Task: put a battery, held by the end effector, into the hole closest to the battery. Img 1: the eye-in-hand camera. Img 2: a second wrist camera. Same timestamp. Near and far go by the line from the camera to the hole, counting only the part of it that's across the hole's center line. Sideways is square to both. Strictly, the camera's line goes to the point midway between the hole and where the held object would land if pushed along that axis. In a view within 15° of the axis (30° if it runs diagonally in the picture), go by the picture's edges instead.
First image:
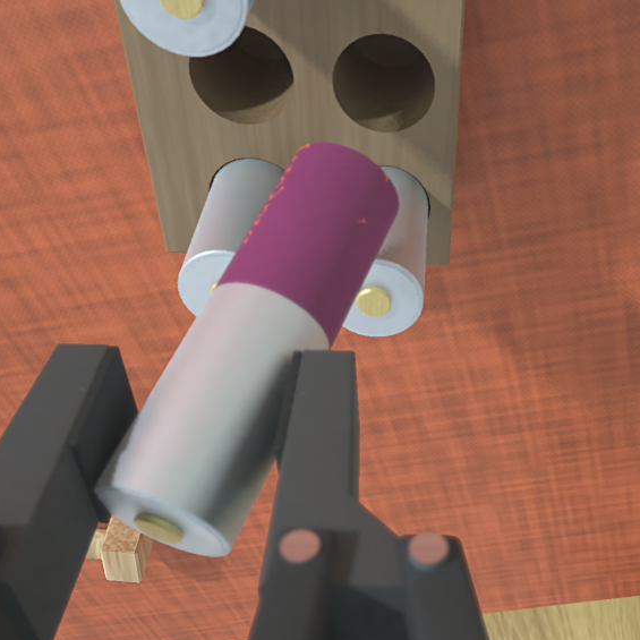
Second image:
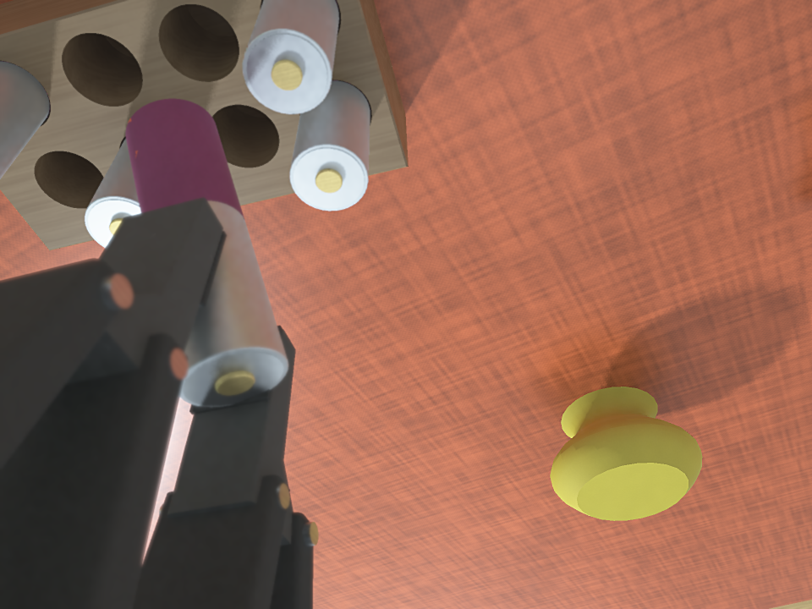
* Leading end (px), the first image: (345, 186)
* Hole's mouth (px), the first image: (383, 85)
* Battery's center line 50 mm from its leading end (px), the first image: (223, 410)
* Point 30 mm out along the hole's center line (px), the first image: (374, 155)
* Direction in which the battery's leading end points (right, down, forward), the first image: [0.31, -0.82, 0.49]
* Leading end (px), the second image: (172, 133)
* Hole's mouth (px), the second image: (199, 44)
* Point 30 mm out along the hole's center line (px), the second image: (175, 93)
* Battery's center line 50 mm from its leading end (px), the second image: (213, 296)
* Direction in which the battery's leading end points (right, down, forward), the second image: [-0.35, -0.80, 0.50]
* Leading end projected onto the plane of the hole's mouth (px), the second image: (205, 59)
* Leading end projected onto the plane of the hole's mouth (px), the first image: (363, 82)
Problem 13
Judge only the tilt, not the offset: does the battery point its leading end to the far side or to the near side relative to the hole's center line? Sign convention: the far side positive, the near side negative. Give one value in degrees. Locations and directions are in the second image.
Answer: -1
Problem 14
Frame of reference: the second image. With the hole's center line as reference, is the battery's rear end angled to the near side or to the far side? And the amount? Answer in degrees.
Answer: Far side, 1°
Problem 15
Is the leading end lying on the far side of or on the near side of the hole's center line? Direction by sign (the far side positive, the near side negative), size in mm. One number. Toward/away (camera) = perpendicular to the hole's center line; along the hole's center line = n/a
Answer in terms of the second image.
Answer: 3.1
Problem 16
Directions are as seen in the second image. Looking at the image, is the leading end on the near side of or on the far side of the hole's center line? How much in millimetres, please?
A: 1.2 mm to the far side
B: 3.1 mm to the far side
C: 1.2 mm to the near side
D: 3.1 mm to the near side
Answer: B
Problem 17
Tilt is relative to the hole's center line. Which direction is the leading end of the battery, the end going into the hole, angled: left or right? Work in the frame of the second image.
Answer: left
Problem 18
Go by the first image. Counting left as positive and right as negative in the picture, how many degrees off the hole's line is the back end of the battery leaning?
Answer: 15°
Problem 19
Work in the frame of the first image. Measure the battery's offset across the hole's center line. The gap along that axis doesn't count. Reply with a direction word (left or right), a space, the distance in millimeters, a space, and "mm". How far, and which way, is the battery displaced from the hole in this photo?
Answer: left 4.4 mm
